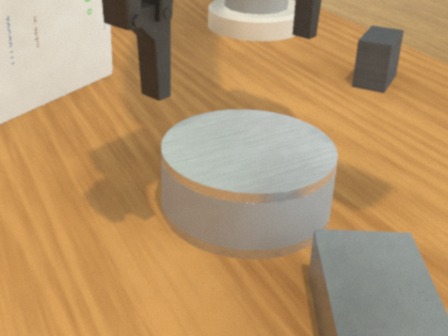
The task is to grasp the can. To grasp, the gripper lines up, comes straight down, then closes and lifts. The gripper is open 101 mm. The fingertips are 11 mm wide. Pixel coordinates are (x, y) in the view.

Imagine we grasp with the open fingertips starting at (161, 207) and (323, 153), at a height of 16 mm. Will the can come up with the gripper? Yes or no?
Yes
